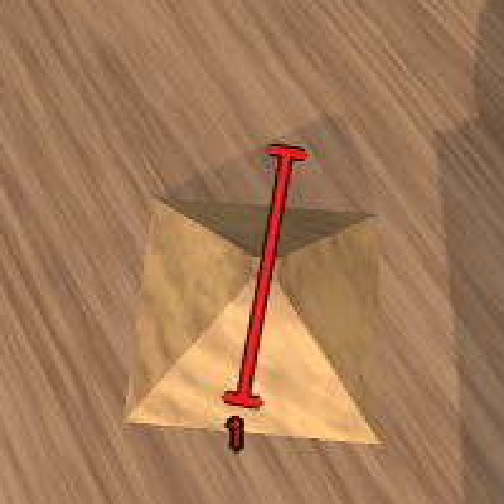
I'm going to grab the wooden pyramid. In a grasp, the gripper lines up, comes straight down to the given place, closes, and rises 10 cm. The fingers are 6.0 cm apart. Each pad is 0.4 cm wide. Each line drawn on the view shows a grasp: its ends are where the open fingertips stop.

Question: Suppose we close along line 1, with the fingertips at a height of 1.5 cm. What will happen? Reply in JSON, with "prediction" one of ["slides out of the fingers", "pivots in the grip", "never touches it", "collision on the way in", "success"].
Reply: {"prediction": "slides out of the fingers"}
